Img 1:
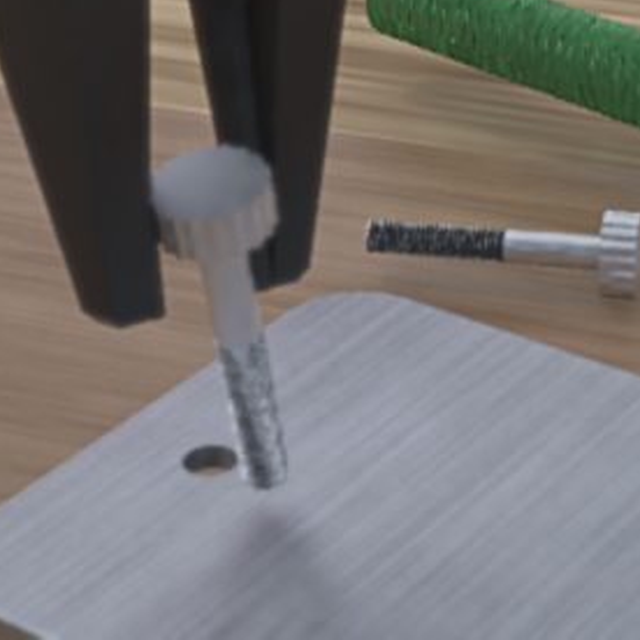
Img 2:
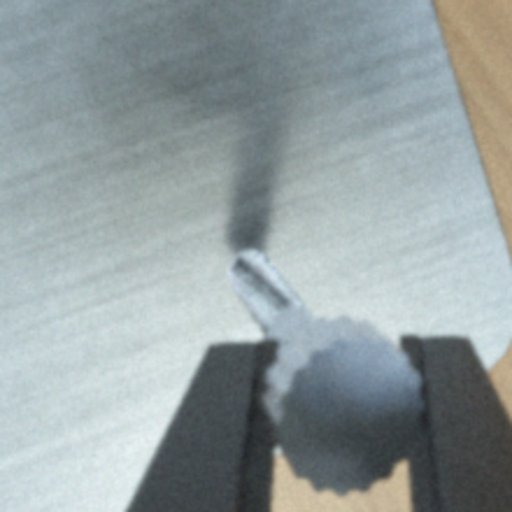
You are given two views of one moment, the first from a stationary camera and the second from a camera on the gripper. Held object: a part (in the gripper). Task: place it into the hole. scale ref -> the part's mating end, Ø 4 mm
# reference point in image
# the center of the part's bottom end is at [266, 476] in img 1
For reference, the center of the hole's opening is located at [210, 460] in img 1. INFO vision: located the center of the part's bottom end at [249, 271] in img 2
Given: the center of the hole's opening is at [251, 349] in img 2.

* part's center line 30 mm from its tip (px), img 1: [210, 193]
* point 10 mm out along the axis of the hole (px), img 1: [203, 360]
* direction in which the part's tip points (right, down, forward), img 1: [0.13, 0.81, 0.57]
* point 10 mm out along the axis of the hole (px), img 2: [255, 406]
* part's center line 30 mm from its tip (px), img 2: [347, 409]
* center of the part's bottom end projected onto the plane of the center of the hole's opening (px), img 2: [248, 260]
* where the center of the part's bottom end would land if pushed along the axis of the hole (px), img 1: [268, 502]
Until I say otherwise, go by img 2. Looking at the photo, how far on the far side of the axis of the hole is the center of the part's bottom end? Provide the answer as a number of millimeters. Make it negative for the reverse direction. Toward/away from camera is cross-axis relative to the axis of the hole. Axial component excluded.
-8.5
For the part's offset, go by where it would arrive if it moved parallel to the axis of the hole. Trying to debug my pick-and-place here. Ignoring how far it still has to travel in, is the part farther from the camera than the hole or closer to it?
Closer
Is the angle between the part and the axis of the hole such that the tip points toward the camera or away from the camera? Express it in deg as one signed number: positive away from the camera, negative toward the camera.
5
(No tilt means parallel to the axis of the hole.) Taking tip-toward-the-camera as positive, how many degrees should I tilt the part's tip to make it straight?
5 degrees
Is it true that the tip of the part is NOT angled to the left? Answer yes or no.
no
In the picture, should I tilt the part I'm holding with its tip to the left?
No
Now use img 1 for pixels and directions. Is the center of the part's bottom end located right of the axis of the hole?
yes
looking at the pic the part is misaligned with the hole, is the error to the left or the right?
to the right
